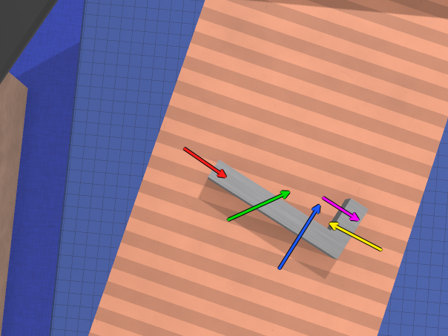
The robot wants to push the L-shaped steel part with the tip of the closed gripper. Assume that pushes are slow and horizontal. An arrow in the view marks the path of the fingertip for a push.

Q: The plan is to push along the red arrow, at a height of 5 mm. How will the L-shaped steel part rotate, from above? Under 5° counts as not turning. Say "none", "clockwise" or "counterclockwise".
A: none
